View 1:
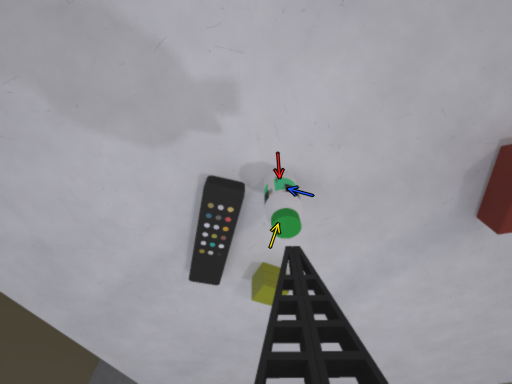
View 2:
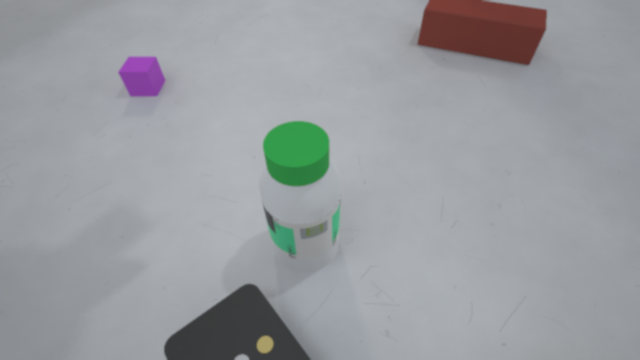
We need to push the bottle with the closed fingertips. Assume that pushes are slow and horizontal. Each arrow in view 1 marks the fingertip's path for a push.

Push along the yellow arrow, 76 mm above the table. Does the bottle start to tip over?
Yes
